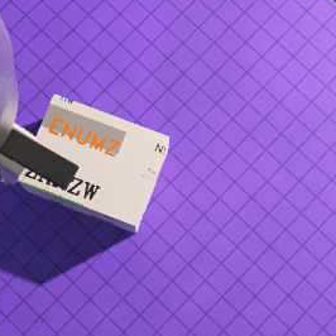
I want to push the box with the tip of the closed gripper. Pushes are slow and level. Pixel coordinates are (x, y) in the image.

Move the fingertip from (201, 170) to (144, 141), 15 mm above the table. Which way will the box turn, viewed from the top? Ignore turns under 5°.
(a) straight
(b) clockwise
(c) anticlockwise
c
